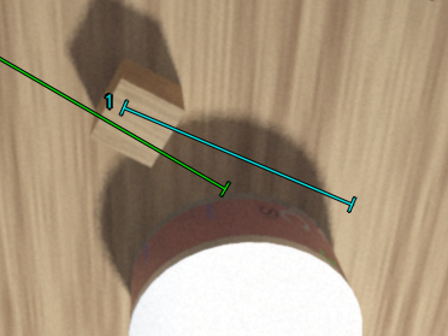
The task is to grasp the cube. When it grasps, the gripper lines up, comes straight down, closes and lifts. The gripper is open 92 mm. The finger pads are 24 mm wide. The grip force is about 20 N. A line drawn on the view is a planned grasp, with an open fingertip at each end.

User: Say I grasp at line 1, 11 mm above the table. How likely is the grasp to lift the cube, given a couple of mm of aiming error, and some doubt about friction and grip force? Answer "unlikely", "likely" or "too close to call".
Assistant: unlikely
